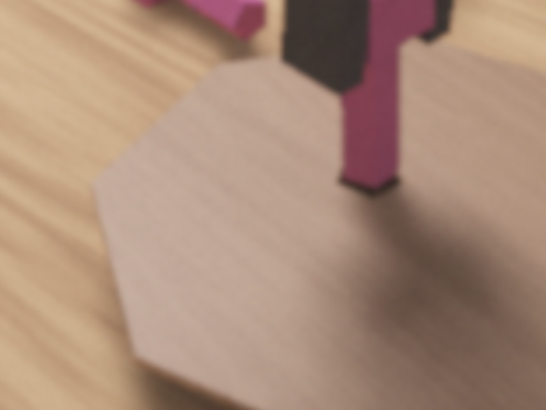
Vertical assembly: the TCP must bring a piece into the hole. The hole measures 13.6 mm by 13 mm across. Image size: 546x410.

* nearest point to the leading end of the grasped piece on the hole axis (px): [369, 169]
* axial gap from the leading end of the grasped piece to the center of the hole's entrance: 1.5 mm
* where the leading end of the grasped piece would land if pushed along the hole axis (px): [369, 175]
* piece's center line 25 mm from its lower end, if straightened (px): [375, 67]
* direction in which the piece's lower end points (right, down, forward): [0.04, 0.85, 0.53]
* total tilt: 3 degrees
